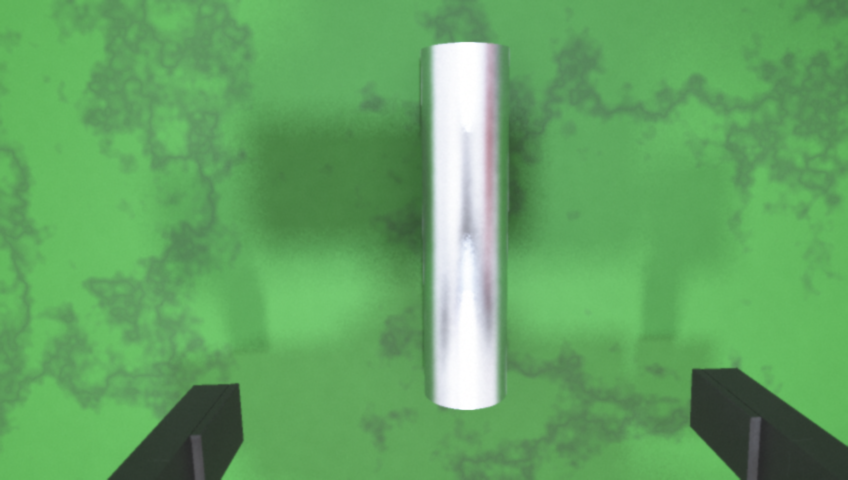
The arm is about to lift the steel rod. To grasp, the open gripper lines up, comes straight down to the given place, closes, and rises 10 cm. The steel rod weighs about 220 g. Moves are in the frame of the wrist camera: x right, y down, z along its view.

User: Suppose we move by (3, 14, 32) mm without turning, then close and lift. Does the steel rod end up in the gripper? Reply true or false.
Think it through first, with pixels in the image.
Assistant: Open fingertips: (288, 429) and (650, 417)
Their height above the table: 2 mm
Way in: clear.
Between the pads: nothing. They close 5 mm to the side of it.
Answer: false

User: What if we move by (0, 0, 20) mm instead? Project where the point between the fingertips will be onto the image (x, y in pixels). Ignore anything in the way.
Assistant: (460, 384)
